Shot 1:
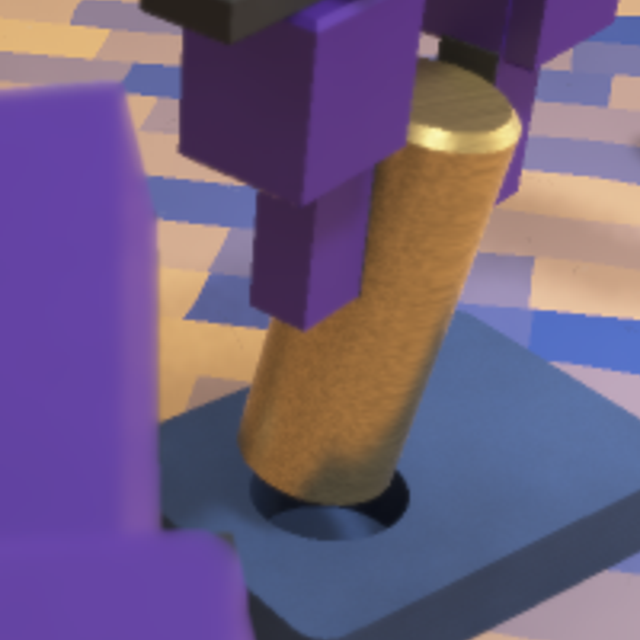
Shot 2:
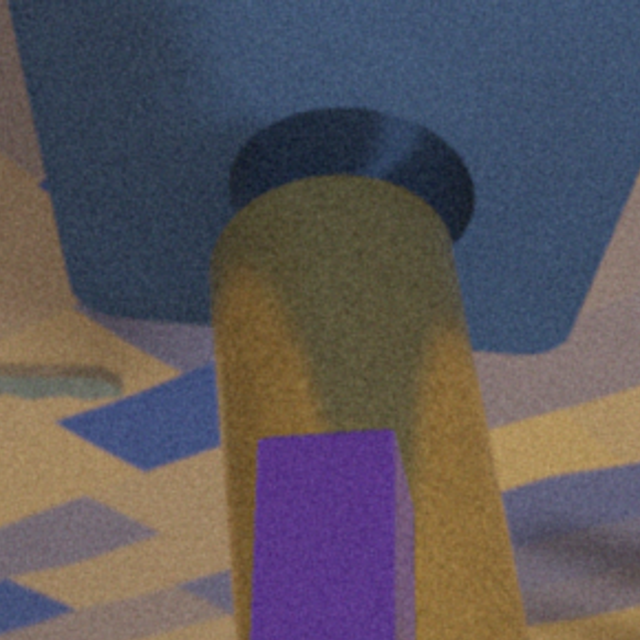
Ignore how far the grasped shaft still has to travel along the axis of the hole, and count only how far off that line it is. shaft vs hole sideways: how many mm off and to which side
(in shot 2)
2.0 mm, left
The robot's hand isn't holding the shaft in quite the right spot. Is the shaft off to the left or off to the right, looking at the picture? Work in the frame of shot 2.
It's off to the left.
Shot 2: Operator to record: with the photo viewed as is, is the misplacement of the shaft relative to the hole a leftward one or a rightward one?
Leftward
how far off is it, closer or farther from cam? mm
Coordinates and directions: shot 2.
farther, 2.5 mm
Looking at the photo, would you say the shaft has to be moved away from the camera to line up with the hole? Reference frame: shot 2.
No
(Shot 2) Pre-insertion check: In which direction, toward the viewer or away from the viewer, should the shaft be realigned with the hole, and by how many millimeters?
Toward the viewer, 2.5 mm
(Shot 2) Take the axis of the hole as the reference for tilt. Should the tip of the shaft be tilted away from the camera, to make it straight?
No
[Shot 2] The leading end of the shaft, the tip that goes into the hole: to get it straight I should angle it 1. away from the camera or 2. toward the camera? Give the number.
2
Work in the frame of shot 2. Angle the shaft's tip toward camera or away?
toward
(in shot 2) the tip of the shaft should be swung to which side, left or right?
right
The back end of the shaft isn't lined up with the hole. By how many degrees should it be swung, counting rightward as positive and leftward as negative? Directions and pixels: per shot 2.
-9°
